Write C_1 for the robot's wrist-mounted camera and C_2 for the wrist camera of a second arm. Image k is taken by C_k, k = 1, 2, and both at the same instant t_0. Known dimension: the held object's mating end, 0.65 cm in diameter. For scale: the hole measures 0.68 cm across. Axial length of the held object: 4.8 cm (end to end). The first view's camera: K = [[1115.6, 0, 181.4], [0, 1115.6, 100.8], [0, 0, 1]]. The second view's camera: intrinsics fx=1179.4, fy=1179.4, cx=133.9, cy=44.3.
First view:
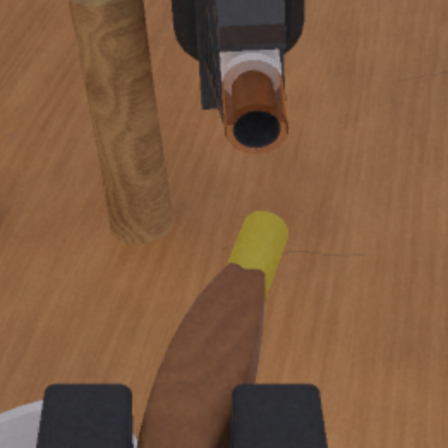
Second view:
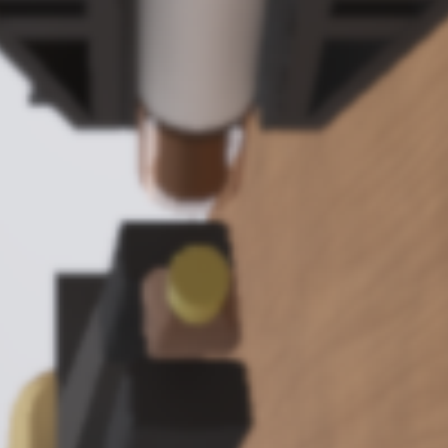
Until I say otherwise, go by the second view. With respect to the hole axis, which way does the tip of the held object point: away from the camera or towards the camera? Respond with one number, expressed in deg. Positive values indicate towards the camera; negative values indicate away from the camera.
19
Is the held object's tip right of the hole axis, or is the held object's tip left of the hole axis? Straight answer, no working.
Right
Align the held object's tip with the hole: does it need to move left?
Yes
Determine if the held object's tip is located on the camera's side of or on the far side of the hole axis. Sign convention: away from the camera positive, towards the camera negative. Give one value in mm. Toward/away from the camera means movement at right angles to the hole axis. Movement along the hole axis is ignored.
0.0
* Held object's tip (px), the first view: [266, 227]
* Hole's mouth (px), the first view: [256, 129]
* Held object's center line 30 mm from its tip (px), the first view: [200, 399]
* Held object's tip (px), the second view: [199, 276]
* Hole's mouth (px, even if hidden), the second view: [190, 171]
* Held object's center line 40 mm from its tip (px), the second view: [189, 325]
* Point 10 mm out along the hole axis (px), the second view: [186, 227]
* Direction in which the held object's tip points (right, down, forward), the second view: [-0.02, -0.35, -0.94]
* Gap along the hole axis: 19.7 mm
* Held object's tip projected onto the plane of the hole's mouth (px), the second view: [208, 172]
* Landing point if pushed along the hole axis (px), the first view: [258, 138]
